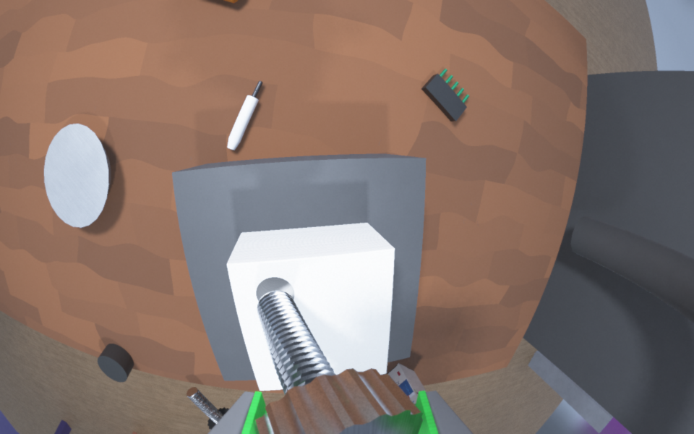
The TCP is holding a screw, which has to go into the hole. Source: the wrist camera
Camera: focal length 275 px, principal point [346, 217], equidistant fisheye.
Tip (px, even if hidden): [275, 306]
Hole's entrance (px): [275, 294]
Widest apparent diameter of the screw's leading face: 35 px
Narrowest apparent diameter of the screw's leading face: 29 px
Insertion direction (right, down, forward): [-0.21, -0.25, 0.94]
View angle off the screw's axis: 35°
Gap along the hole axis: 7.2 mm
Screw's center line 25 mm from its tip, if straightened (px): [274, 347]
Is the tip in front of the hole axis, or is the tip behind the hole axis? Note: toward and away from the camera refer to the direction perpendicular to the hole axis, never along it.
Behind
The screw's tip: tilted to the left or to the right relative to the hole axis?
Left
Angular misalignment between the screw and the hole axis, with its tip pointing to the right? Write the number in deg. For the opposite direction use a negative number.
-13
